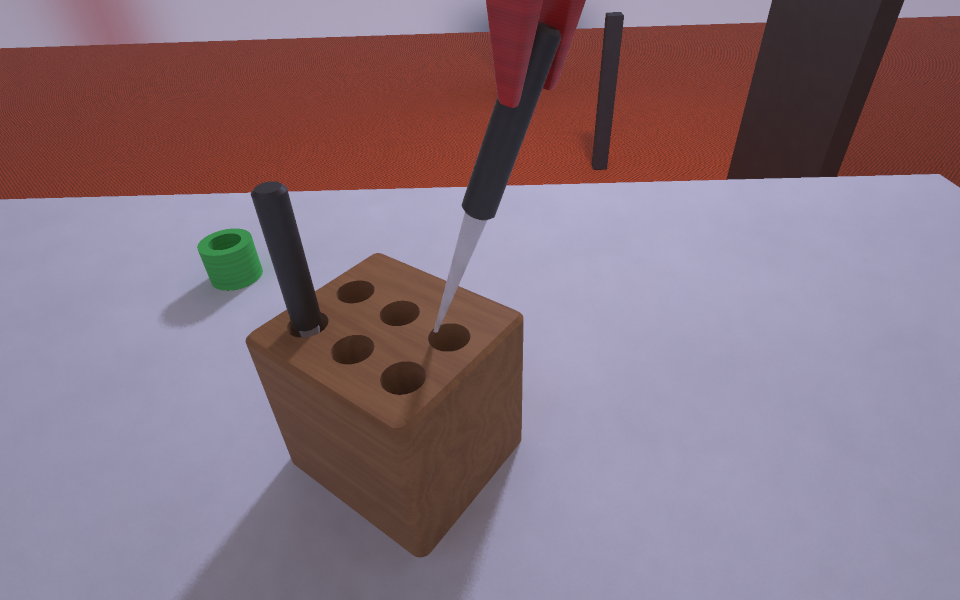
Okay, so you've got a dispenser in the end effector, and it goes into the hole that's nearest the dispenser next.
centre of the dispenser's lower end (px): (435, 331)
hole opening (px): (449, 337)
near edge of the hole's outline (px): (450, 351)
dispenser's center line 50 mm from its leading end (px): (494, 165)
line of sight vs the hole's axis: 48.5°
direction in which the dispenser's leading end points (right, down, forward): [-0.31, 0.80, 0.51]
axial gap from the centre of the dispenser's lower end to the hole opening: 0.23 cm
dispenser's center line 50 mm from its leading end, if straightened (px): (417, 161)
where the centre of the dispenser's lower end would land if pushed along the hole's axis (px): (436, 337)
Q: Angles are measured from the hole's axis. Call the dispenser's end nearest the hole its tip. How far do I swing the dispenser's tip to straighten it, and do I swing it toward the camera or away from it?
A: 2.0°, away from the camera
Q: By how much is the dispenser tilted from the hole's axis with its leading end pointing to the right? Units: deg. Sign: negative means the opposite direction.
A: -20.4
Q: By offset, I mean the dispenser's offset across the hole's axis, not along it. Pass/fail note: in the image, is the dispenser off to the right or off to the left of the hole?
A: Off to the left
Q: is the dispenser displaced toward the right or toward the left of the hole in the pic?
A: toward the left
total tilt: 20.5°
